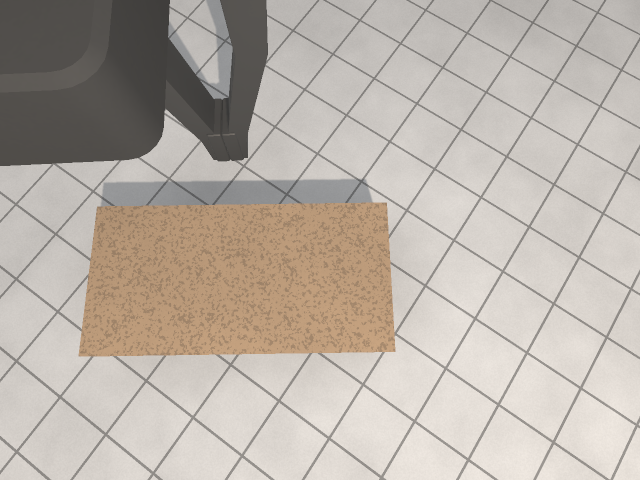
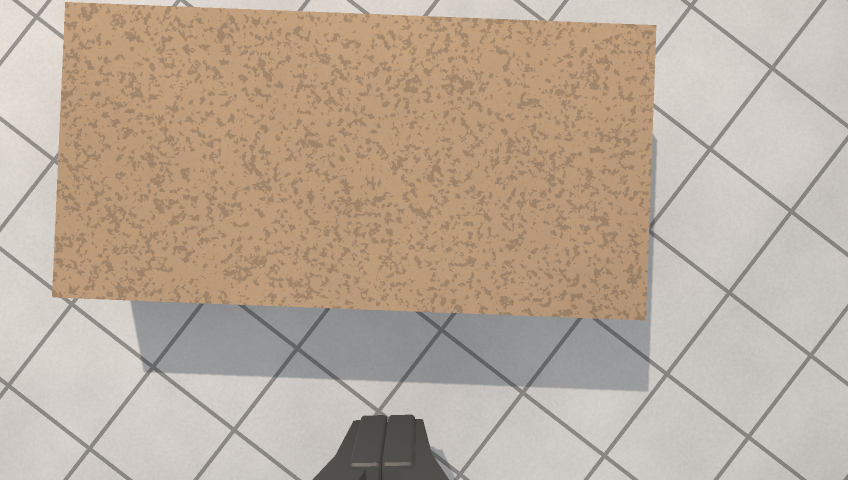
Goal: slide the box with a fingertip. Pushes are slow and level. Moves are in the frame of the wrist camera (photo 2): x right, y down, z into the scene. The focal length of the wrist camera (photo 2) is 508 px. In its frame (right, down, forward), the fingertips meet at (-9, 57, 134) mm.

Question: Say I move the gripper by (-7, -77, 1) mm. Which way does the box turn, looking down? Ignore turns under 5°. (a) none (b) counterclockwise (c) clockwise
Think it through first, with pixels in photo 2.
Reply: The push goes from (389, 454) to (361, 163).
In photo 2, it goes mostly up.
The center of mass is at (362, 170).
The push's line passes through the center of mass.
Pushing up, through the center of mass, slides it with almost no turn.
Answer: a

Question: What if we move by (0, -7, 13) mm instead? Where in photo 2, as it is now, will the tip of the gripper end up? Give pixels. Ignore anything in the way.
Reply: (392, 412)

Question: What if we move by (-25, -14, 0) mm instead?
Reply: (294, 400)

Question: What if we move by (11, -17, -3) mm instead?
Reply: (429, 393)
